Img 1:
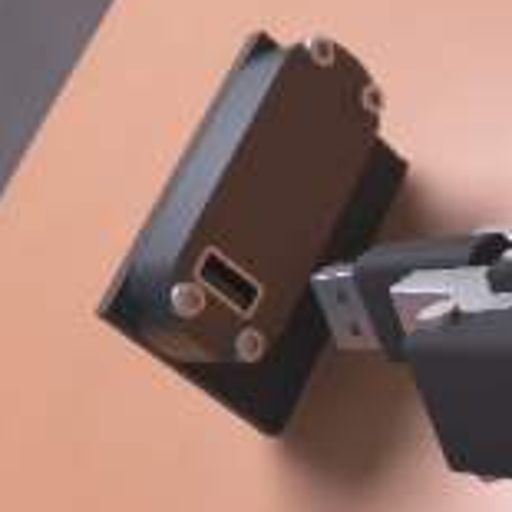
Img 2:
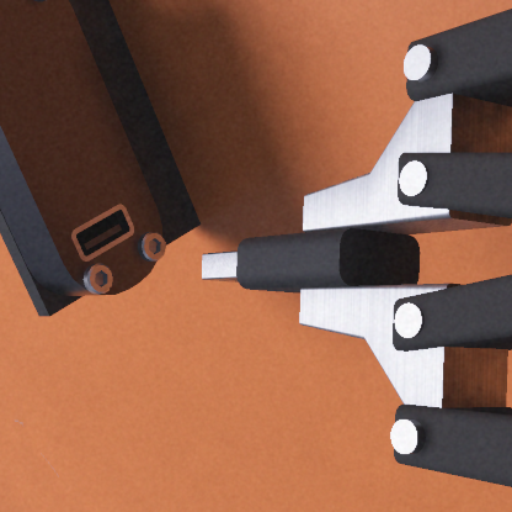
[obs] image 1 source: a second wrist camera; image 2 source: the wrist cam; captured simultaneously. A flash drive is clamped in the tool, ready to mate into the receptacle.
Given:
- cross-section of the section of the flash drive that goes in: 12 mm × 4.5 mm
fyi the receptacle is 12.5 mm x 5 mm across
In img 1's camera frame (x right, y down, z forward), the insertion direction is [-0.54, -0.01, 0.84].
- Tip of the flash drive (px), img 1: (334, 307)
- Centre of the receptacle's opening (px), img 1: (228, 282)
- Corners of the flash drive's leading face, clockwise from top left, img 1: (308, 278), (329, 264), (359, 336), (338, 350)
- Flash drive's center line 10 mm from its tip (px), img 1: (377, 305)
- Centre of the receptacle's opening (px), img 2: (103, 232)
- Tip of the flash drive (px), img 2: (228, 268)
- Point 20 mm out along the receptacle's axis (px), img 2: (159, 225)
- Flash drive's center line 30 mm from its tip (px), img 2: (353, 261)
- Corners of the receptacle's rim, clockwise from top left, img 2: (75, 234), (121, 208), (130, 230), (85, 257)
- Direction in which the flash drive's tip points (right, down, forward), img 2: [-0.54, -0.01, 0.84]
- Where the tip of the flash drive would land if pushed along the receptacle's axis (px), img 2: (110, 275)
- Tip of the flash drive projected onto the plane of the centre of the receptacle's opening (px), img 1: (197, 315)
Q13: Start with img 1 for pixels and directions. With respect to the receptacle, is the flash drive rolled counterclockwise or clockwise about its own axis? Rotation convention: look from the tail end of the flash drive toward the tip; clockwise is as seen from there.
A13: Clockwise
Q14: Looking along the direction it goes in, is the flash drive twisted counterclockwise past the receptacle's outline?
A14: No.
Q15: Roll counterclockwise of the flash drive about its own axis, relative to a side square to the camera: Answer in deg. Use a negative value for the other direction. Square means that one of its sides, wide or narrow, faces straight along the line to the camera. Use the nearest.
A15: 24
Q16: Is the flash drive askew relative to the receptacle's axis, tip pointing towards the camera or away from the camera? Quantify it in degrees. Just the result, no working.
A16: 0°
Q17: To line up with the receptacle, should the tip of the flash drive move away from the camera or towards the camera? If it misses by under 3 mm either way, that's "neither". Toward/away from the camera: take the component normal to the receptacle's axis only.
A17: Away
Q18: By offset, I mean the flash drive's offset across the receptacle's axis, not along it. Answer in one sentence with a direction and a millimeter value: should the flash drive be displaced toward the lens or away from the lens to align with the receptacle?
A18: It should be displaced 7.2 mm away from the lens.
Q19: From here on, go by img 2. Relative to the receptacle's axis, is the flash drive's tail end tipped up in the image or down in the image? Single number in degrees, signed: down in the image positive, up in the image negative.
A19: 0
